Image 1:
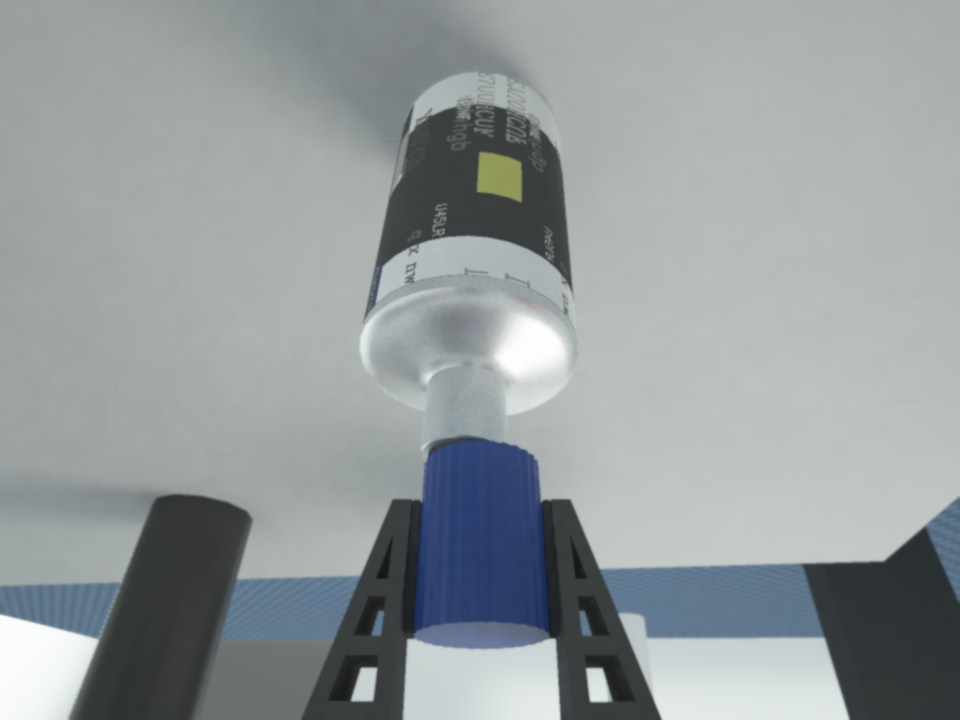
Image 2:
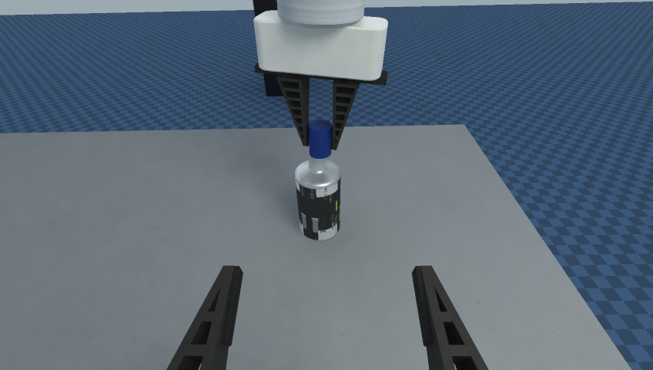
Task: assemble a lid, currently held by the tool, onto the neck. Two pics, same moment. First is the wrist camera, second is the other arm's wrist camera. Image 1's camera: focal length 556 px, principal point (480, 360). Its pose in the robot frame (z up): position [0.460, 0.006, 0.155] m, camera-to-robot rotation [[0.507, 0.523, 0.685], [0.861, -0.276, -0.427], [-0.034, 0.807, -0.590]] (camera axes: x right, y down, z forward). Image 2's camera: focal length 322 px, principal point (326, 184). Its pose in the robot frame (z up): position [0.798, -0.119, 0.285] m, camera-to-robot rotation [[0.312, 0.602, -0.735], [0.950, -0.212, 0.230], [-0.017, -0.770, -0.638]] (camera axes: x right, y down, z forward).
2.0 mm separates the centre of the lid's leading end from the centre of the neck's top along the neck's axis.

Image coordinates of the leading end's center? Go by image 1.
(481, 467)
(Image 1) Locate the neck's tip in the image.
(463, 456)
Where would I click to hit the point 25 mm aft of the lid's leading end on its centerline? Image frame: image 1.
(481, 605)
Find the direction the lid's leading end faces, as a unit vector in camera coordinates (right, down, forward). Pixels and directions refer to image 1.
[0.00, -0.80, 0.60]
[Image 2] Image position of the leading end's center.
(320, 152)
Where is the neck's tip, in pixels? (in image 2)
(316, 153)
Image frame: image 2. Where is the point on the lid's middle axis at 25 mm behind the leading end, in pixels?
(320, 129)
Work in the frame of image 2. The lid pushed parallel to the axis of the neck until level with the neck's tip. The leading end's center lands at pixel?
(320, 154)
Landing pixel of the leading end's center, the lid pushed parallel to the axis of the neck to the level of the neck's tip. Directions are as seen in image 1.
(481, 458)
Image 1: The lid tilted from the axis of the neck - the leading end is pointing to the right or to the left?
left
